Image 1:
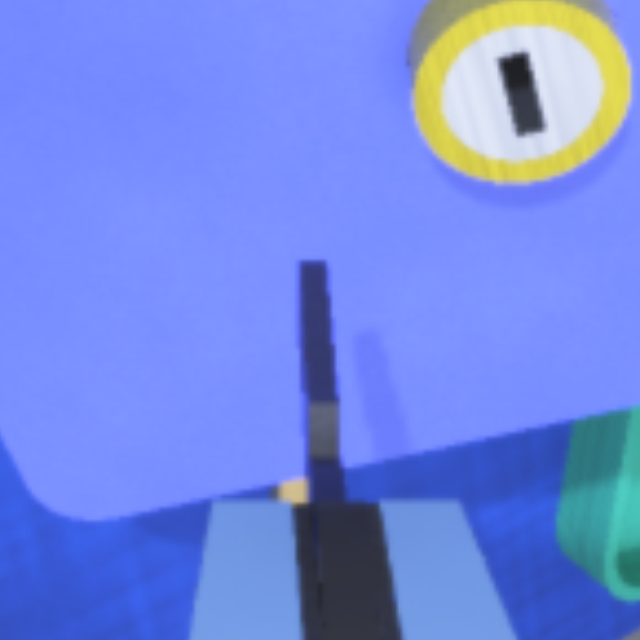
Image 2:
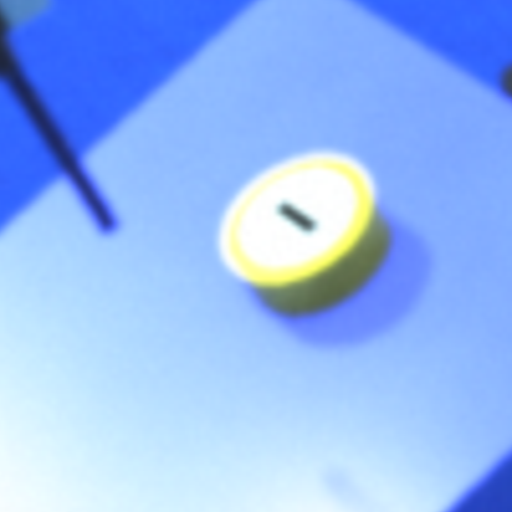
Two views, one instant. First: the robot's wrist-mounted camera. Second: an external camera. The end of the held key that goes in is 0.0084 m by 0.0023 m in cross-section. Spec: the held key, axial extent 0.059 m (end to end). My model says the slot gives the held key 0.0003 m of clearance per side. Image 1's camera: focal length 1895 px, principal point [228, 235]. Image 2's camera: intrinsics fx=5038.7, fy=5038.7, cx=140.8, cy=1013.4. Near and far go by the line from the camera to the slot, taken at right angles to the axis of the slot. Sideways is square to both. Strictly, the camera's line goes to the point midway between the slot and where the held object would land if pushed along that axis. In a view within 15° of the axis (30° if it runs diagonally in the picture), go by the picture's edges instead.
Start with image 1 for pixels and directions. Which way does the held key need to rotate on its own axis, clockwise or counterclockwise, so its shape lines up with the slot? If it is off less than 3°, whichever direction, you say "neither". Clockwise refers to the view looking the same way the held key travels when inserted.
counterclockwise

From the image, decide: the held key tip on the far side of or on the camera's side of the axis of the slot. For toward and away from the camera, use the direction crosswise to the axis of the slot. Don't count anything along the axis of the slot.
far side
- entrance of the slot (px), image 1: [522, 94]
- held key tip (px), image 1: [312, 271]
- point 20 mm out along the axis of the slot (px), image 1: [551, 225]
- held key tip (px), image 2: [110, 225]
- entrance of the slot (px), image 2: [297, 217]
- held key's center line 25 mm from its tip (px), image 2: [22, 87]
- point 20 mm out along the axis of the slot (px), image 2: [230, 108]
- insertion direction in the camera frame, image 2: [0.42, 0.54, 0.73]
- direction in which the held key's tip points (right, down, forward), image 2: [0.40, 0.52, 0.75]
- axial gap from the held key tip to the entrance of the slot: 19 mm
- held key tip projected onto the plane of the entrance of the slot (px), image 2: [175, 326]
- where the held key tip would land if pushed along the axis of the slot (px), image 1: [305, 146]
